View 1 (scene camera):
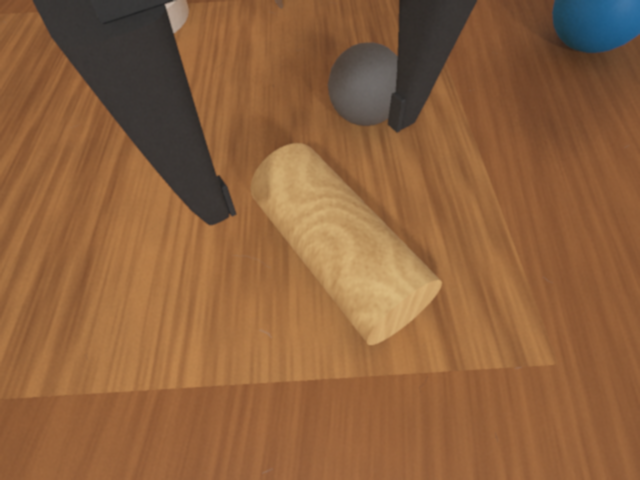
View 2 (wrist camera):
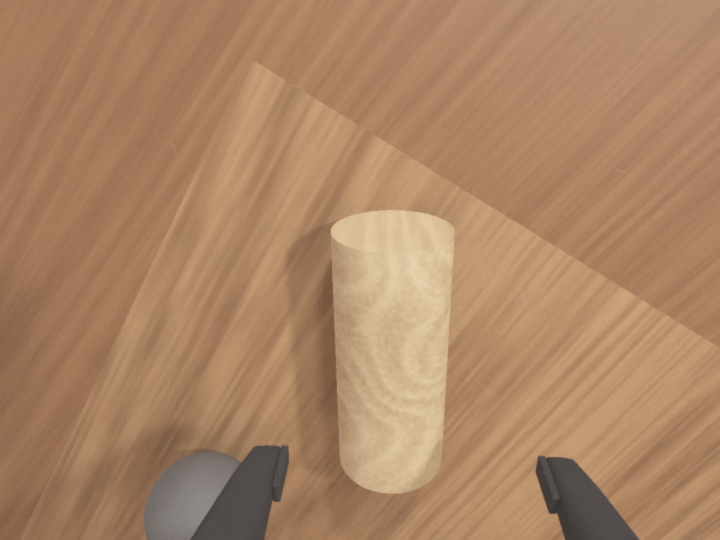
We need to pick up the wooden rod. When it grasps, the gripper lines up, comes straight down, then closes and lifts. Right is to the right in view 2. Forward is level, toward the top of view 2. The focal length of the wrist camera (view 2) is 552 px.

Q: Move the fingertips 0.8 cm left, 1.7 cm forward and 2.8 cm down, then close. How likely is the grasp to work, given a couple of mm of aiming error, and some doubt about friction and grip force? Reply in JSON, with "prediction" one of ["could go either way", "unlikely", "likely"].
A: {"prediction": "unlikely"}

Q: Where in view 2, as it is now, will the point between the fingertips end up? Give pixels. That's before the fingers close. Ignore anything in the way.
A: (382, 345)

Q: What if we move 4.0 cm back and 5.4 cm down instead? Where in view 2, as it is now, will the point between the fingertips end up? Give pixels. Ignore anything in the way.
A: (402, 434)

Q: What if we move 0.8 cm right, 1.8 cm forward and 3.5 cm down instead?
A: (436, 330)
